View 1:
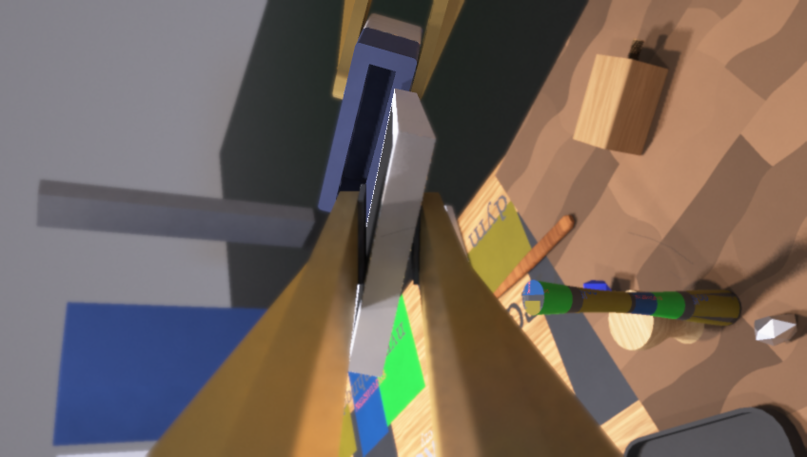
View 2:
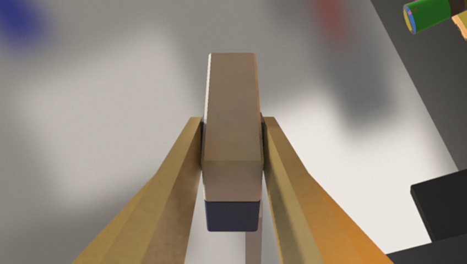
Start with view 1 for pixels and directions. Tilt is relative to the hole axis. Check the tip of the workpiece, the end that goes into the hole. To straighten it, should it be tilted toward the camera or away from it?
Toward the camera
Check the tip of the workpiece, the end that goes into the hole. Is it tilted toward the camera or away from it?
Away from it
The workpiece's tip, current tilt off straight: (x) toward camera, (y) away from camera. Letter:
y
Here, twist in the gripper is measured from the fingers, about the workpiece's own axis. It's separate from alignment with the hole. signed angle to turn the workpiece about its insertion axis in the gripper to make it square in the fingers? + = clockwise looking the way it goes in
-11°
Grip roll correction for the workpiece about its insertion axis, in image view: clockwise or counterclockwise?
counterclockwise
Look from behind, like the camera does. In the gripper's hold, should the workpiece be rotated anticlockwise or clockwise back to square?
It should be rotated anticlockwise by 11 degrees.
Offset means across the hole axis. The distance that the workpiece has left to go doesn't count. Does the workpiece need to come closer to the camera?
Yes.
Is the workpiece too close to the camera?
No.
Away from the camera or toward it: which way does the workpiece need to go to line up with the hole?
toward
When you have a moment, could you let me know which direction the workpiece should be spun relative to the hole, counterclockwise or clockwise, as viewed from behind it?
Clockwise
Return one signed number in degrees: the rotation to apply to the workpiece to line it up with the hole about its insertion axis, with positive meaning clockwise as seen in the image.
3
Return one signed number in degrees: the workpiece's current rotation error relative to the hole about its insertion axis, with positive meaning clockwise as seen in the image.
-3
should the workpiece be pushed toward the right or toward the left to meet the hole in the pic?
toward the left
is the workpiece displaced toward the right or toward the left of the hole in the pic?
toward the right
